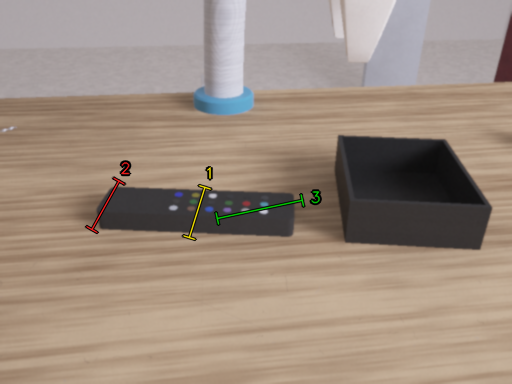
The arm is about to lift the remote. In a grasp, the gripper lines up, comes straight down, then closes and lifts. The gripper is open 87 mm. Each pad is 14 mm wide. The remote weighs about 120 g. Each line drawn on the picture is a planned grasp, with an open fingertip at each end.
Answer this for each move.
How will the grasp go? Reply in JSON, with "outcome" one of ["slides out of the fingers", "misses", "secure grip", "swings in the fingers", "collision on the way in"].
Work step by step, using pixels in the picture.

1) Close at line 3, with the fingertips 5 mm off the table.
Open fingertips: (217, 218) and (302, 200)
Way in: a finger hits the remote at (217, 210).
Answer: {"outcome": "collision on the way in"}
